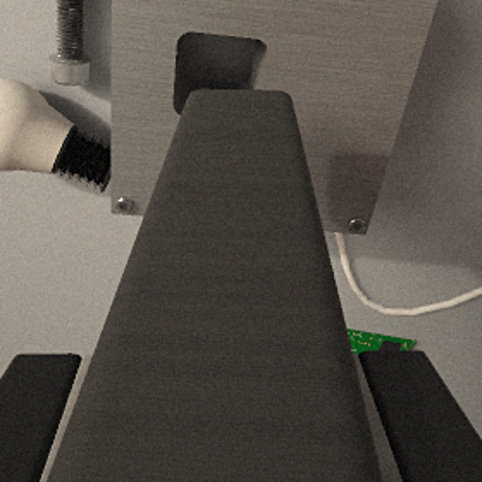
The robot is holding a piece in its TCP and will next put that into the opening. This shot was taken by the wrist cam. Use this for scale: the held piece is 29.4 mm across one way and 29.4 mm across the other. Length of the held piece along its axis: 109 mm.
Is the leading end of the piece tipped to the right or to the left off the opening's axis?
Right

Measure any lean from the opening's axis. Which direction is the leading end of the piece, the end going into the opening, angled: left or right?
right

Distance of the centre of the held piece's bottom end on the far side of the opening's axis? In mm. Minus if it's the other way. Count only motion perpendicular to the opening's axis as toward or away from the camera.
5.4

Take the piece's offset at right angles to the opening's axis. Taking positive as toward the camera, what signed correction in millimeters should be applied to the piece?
+5.4 mm

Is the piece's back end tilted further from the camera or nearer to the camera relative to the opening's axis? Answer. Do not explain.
Nearer

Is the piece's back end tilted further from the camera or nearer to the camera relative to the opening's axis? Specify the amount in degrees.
2° nearer

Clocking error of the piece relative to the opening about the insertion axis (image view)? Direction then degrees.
CCW 6 deg

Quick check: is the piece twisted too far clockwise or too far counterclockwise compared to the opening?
counterclockwise
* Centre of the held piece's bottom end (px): (238, 138)
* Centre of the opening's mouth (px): (219, 79)
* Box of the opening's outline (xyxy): [172, 30, 270, 124]
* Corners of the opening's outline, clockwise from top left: (177, 30), (270, 40), (257, 124), (172, 115)
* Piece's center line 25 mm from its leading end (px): (236, 181)
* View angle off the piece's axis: 24°
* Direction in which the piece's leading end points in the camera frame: [0.05, -0.42, 0.91]
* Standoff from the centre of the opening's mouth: 36.4 mm
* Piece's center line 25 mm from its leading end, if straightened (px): (243, 185)
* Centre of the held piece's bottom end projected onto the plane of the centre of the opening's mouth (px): (234, 93)
